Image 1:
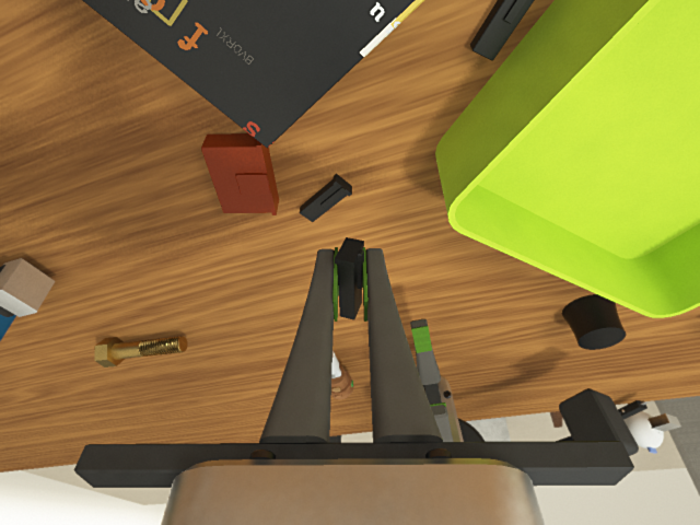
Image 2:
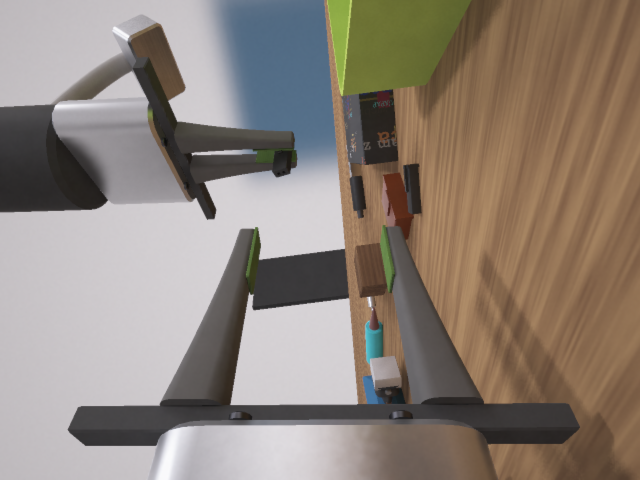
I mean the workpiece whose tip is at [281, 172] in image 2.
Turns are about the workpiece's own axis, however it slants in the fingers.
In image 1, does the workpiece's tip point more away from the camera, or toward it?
Away

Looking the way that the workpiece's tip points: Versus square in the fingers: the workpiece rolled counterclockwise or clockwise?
Clockwise

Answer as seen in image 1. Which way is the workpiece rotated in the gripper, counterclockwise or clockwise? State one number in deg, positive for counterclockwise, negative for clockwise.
-18.5
